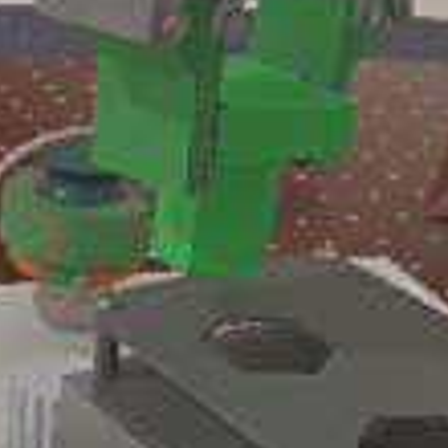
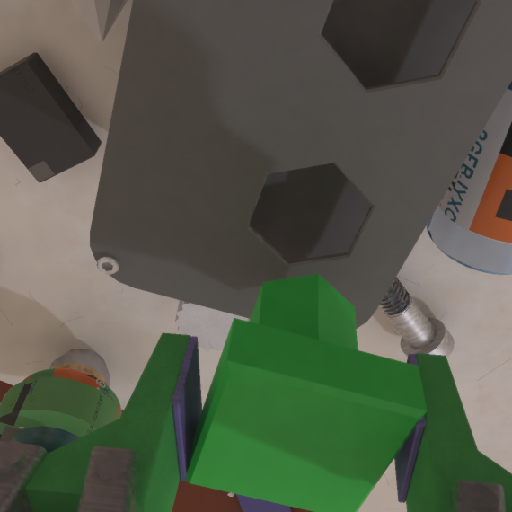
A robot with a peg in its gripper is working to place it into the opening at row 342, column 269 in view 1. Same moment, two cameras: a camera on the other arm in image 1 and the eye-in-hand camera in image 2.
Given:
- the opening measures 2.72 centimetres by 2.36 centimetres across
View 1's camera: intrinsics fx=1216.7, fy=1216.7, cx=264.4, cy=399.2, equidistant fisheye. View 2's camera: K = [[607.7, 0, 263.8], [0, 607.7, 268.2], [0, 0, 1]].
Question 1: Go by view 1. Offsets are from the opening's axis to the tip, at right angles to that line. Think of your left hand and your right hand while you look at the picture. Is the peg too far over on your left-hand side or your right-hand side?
It's too far over on the left-hand side.

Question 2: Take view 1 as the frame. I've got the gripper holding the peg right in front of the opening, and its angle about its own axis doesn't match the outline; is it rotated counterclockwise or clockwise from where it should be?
It's rotated 2° counterclockwise from where it should be.

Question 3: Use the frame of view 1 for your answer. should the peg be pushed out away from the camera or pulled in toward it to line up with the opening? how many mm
pulled in toward the camera, 9.8 mm

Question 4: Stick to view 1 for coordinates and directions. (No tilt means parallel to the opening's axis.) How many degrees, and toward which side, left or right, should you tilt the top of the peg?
2 degrees, left

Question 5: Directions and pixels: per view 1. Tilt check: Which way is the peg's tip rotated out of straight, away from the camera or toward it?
The tip is rotated 2° toward the camera.

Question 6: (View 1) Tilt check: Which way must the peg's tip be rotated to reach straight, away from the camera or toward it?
The tip must be rotated 2° away from the camera.
